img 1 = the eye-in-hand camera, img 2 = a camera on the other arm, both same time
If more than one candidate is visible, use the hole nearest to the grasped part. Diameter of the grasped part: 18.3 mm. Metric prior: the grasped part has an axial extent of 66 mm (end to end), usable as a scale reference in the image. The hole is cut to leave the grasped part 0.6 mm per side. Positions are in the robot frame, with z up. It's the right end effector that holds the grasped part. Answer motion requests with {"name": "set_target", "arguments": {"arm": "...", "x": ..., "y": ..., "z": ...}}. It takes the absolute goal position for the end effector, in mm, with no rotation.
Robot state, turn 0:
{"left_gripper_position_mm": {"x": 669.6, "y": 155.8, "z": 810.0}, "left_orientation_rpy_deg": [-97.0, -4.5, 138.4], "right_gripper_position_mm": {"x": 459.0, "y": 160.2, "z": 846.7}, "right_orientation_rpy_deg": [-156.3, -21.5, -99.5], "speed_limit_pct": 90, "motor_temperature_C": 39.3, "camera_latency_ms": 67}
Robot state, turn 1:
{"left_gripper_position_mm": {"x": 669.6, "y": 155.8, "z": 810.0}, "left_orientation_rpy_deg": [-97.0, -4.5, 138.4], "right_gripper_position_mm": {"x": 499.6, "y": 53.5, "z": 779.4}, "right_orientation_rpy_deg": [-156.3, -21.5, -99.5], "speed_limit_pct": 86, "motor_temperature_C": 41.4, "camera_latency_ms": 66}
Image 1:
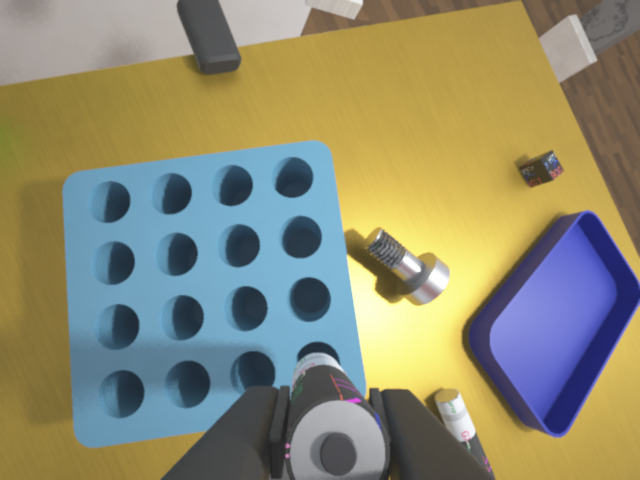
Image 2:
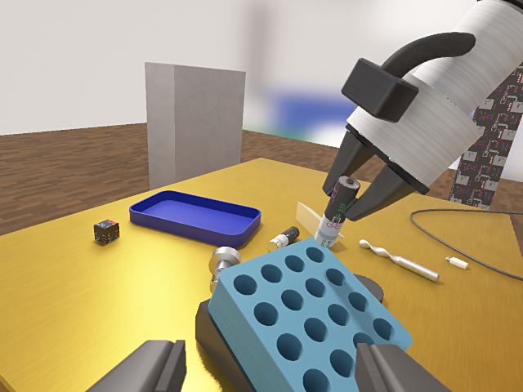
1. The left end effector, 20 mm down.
{"name": "set_target", "arguments": {"arm": "left", "x": 669.6, "y": 155.8, "z": 790.0}}
